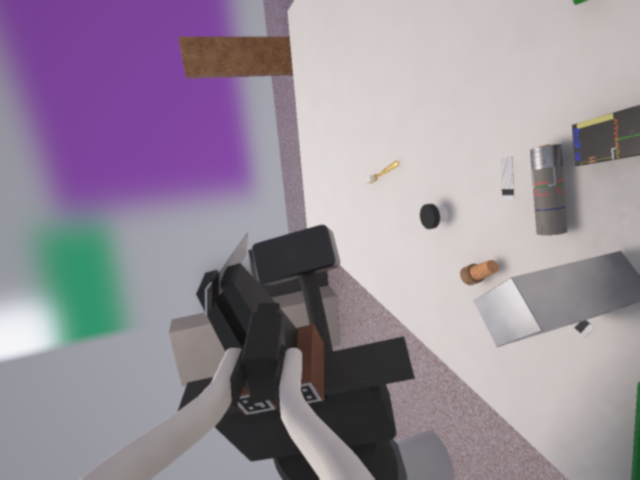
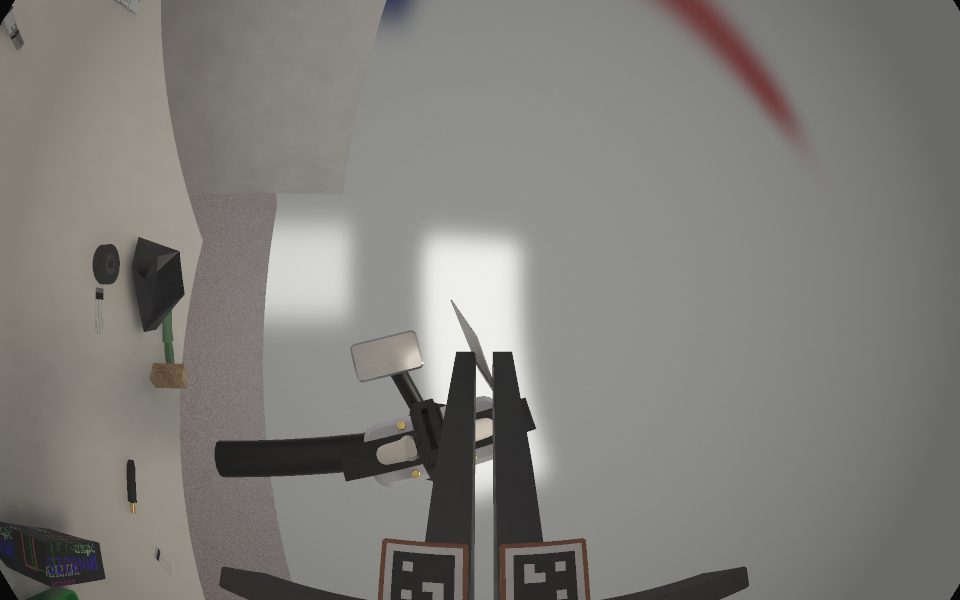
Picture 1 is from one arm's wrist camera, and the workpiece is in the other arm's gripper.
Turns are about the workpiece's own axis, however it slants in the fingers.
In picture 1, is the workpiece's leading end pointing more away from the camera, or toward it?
toward

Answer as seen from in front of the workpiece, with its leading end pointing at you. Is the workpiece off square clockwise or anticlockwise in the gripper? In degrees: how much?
clockwise, 30 degrees
